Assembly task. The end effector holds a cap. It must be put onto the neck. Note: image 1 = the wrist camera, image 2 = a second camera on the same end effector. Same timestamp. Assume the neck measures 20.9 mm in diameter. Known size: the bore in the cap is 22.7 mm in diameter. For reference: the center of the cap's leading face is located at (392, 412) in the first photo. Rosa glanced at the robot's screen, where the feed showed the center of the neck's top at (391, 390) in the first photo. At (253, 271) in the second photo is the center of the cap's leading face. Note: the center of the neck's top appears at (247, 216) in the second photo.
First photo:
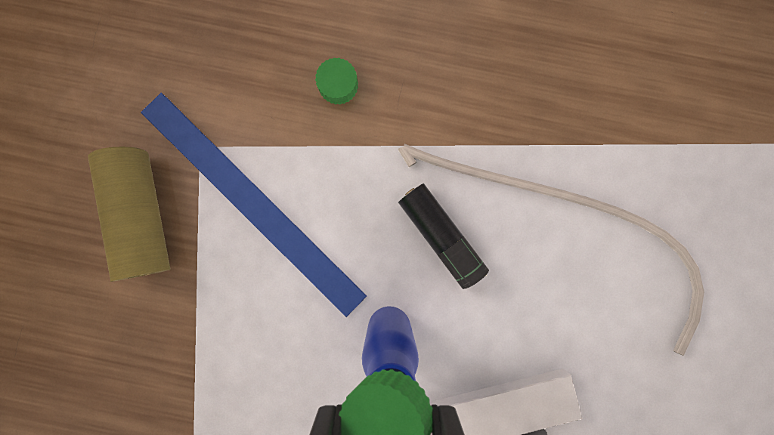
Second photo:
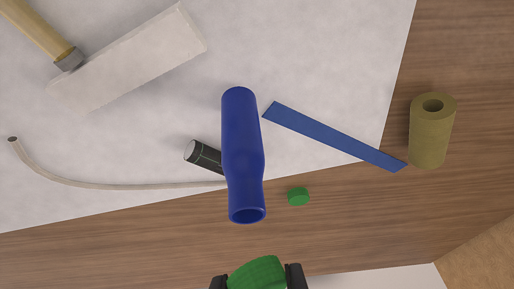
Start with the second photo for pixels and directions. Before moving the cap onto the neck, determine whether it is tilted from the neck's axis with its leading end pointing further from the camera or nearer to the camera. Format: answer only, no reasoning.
further
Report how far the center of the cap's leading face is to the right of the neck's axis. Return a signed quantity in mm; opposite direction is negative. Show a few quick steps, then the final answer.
Leading end at (253, 271), neck at (247, 216)
Gap along the axis ≈ 26.9 mm
Pushed straight on, it lands at (248, 219)
Its miss has a component of 1.1 px to the right
Scale that way ≈ 1.81 px/mm
Offset = 1.1 / 1.81 = 0.6 mm
Answer: 0.6
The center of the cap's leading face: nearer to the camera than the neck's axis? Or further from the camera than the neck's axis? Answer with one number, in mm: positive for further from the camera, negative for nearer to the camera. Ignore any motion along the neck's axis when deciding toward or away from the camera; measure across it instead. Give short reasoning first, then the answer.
The second photo: leading end at (253, 271), neck at (247, 216)
The first photo: leading end at (392, 412), neck at (391, 390)
Let g be the gap along the axis, d the offset away from the second photo's camera, and s the offset to the right in the second photo
s ≈ 0.6 mm
In the second photo it looks 25.8 mm out along the axis: 0.9 g + 0.43 d = 25.8
In the first photo it looks 6.6 mm out along the axis: 0.37 g - 0.91 d - 0.2 s = 6.6
Solving: g = 27.0 mm, d = 3.6 mm
Answer: 3.6
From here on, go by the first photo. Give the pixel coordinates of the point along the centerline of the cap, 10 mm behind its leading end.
(382, 427)
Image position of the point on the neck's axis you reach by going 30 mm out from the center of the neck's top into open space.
(392, 428)
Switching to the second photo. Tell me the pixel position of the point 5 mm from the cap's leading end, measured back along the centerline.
(257, 281)
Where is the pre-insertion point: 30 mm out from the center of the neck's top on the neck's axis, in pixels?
(252, 276)
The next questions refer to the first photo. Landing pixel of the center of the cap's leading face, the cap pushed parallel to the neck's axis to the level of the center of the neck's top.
(391, 380)
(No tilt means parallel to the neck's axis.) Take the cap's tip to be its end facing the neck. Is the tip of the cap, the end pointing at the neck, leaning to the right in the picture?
Yes
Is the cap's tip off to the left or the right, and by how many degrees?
The right, 19°
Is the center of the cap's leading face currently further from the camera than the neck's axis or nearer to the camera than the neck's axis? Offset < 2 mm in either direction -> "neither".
nearer
